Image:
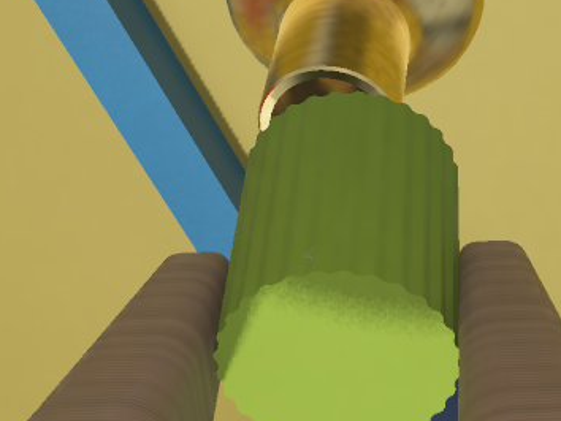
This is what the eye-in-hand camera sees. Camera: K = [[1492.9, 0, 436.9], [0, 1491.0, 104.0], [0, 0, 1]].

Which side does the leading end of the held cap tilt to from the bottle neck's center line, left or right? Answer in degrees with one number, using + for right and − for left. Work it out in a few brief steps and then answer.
Leading end at x=352, y=178
20 mm back along its center line: x=340, y=328
If it were straight, that would be at x=328, y=328
The difference has a component of 11.9 px right
At about 12.34 px/mm, that's 11.9 / 12.34 = 1.0 mm
Its rear end leans asin(1.0 / 20) = 3° that way, so its leading end points left
So: -3
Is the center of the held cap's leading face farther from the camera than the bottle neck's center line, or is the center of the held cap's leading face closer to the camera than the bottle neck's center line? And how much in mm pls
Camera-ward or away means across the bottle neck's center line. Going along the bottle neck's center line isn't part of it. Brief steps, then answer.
Leading end at x=352, y=178, bottle neck at x=328, y=126
Gap along the axis ≈ 10.1 mm
Pushed straight on, it lands at x=362, y=115
Its miss has a component of 16.8 px closer to the camera
Scale that way ≈ 8.26 px/mm
Offset = 16.8 / 8.26 = 2.0 mm
So: 2.0 mm closer
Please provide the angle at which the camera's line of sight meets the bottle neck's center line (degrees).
36
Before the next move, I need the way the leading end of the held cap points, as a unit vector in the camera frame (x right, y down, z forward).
[0.00, -0.57, 0.82]
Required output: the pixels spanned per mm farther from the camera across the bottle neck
8.2
